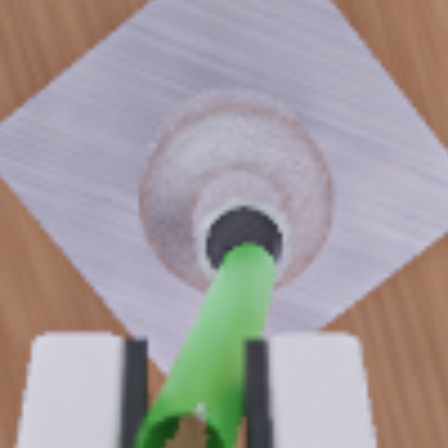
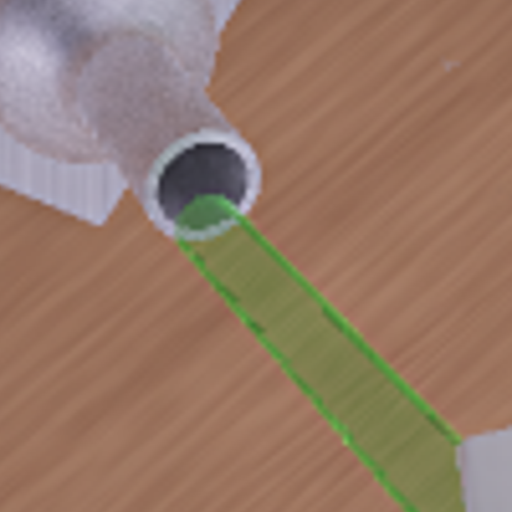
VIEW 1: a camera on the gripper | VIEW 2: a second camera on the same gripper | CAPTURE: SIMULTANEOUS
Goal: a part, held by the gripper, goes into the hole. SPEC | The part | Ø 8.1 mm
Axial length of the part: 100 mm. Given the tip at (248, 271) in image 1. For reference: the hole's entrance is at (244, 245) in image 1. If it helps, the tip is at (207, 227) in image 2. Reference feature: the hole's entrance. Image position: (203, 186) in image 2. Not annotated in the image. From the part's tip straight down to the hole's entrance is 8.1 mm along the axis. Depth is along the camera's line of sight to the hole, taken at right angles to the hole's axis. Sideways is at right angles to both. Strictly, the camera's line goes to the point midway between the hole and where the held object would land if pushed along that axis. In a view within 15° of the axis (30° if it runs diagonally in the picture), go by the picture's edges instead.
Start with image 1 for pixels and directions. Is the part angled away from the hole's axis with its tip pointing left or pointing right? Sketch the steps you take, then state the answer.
Tip at (248, 271)
50 mm back along its center line: (224, 338)
If it were straight, that would be at (263, 352)
The difference has a component of 38.3 px left
At about 8.8 px/mm, that's 38.3 / 8.8 = 4.4 mm
Its tail end leans asin(4.4 / 50) = 5° that way, so its tip points right
=> right
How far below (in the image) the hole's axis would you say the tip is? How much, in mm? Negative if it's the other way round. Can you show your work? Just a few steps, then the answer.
Tip at (248, 271), hole at (244, 245)
Gap along the axis ≈ 8.1 mm
Pushed straight in, it lands at (246, 261)
Its miss has a component of 16.4 px down in the image
Scale that way ≈ 6.55 px/mm
Offset = 16.4 / 6.55 = 2.5 mm
=> 2.5
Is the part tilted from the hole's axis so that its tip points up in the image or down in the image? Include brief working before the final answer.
Tip at (248, 271)
50 mm back along its center line: (224, 338)
If it were straight, that would be at (263, 352)
The difference has a component of 13.9 px up in the image
At about 8.57 px/mm, that's 13.9 / 8.57 = 1.6 mm
Its tail end leans asin(1.6 / 50) = 2° that way, so its tip points down in the image
=> down
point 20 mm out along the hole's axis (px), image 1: (248, 269)
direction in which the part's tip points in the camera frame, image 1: [0.09, -0.15, 0.98]
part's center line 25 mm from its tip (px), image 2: (285, 312)
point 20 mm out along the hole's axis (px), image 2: (261, 262)
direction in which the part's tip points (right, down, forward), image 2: [-0.41, -0.33, 0.85]
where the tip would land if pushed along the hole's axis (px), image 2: (185, 197)
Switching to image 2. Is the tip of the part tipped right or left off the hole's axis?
left
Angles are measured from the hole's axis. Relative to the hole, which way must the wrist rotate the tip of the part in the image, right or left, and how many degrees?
Right, 3 degrees
